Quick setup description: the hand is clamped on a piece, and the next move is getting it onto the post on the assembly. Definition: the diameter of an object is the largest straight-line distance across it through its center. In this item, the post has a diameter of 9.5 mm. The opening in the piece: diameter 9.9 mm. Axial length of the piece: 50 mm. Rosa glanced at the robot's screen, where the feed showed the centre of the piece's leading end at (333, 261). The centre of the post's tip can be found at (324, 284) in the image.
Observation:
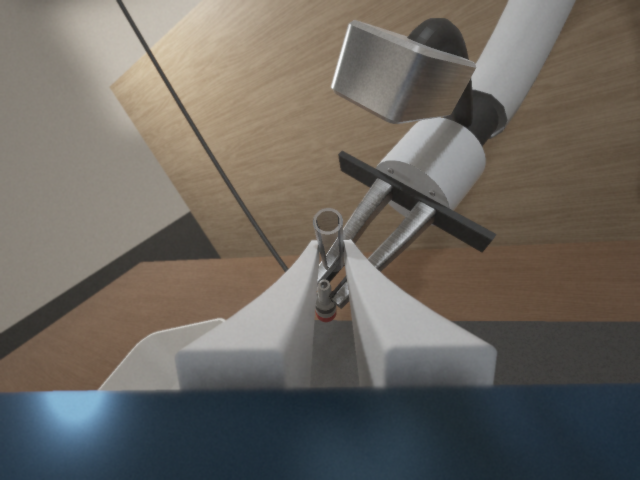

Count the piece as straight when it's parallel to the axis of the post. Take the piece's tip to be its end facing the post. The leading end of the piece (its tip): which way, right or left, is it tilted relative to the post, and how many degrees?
Right, 2.7°

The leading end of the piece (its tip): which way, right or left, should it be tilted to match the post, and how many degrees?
Left, 2.7°

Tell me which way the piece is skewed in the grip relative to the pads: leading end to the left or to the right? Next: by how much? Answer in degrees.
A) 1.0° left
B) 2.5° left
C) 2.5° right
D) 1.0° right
C

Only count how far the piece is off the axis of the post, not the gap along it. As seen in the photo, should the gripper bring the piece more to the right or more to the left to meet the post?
It should bring it more to the left.

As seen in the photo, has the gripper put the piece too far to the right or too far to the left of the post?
It has put it too far to the right.

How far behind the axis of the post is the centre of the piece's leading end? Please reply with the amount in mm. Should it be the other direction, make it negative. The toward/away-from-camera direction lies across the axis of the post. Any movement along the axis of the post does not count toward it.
+4

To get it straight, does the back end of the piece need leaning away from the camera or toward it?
Away from the camera

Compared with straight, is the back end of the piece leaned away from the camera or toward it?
Toward the camera

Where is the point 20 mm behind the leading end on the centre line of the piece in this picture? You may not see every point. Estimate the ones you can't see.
(331, 248)

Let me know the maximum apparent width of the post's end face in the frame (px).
12

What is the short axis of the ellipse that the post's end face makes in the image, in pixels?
11

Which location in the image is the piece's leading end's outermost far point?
(332, 251)

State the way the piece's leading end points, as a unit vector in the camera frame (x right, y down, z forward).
[0.07, 0.42, 0.90]

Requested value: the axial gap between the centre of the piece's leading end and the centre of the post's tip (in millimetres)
22

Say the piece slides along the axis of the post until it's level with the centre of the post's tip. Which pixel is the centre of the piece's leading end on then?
(333, 278)
